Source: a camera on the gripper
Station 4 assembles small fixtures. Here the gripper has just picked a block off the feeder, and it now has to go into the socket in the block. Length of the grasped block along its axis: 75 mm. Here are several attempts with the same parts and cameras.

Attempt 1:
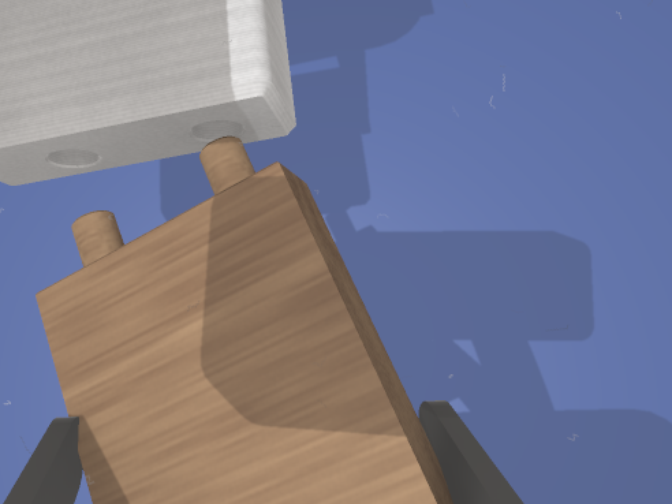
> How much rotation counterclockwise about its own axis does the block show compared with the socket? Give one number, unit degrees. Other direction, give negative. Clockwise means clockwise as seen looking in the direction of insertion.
+5
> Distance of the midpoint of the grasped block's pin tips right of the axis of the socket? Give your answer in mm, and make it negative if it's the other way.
+2
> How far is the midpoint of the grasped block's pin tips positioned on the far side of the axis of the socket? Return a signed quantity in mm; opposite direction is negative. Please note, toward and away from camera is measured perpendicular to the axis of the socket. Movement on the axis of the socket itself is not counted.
+3
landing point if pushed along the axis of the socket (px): [152, 151]
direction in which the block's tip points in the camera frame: [-0.39, -0.86, 0.33]

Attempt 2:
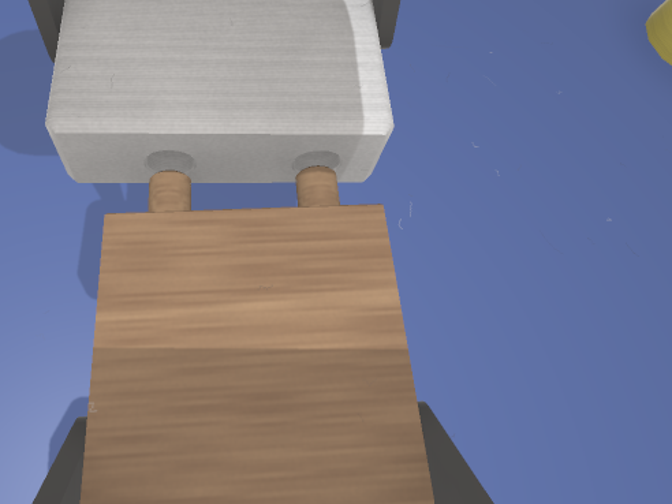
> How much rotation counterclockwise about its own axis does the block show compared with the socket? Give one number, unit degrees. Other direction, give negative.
+2
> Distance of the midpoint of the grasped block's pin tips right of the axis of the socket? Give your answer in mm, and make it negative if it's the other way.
0
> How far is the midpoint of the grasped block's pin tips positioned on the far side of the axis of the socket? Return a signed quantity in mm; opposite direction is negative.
+2
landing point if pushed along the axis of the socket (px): [243, 169]
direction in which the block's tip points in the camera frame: [-0.06, -0.87, 0.48]

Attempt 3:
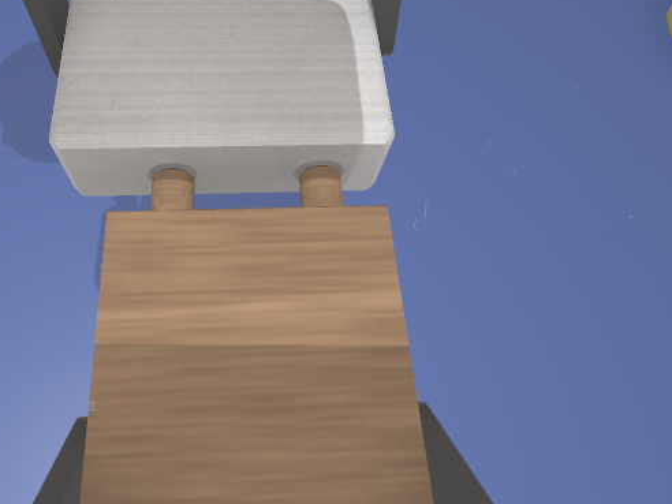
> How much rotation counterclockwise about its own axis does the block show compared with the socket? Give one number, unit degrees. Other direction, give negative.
0
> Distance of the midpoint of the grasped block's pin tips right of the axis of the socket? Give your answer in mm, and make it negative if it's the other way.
0
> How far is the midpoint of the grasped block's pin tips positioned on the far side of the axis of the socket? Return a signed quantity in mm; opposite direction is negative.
0
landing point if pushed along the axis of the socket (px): [246, 174]
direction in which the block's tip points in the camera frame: [-0.05, -0.88, 0.47]
